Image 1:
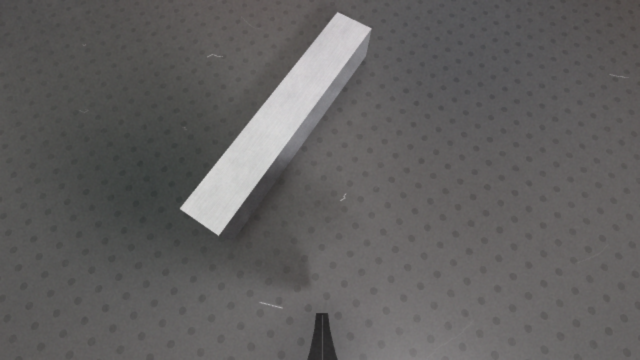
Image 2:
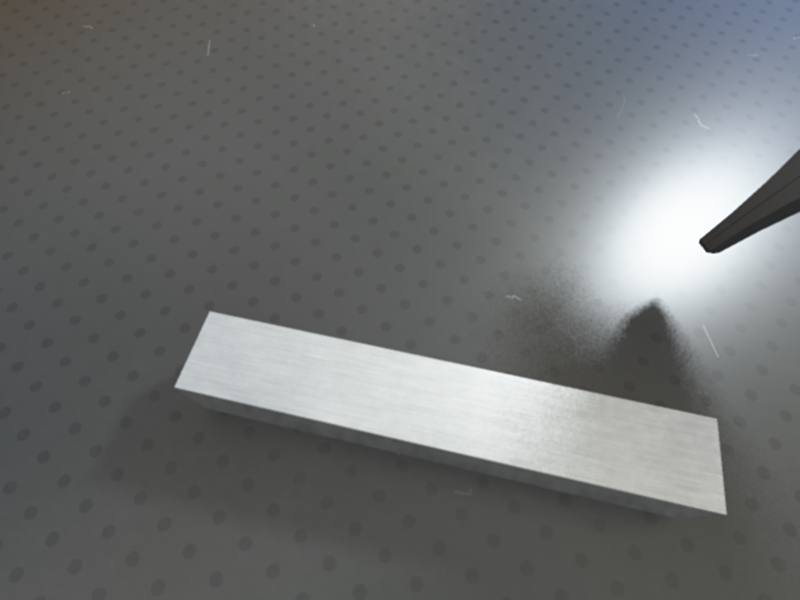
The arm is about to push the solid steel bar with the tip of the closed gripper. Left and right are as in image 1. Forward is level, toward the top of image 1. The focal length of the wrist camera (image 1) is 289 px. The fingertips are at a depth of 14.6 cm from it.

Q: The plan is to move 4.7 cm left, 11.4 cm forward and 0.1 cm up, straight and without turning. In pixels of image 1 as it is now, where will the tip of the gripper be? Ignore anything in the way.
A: (246, 119)

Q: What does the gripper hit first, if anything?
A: The solid steel bar

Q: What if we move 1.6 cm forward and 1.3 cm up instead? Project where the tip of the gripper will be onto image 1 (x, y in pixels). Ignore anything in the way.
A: (322, 287)

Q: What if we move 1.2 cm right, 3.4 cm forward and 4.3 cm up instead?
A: (352, 241)

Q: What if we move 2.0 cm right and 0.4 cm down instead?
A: (359, 318)

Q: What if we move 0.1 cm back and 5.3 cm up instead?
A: (322, 346)

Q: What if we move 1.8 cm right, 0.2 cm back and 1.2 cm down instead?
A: (355, 320)
